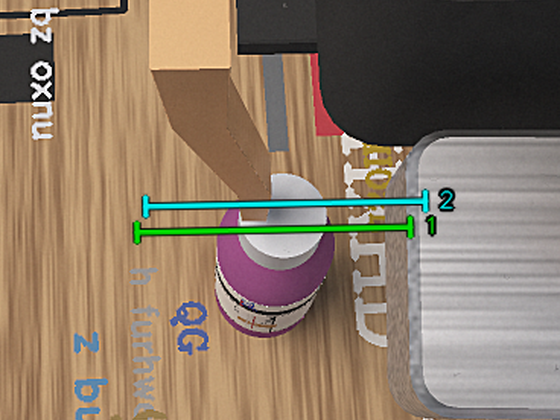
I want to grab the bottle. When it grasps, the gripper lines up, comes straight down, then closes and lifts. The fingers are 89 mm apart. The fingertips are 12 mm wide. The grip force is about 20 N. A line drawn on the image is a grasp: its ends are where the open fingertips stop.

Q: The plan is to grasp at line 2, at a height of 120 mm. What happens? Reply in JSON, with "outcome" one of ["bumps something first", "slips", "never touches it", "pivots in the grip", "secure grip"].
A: {"outcome": "never touches it"}
